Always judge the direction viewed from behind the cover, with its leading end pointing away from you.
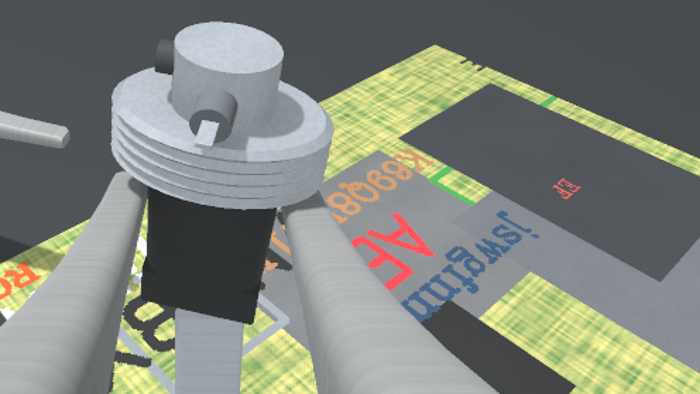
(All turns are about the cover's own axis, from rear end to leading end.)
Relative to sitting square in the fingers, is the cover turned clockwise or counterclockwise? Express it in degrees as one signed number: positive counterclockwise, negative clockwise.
-11
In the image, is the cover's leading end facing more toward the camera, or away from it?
away
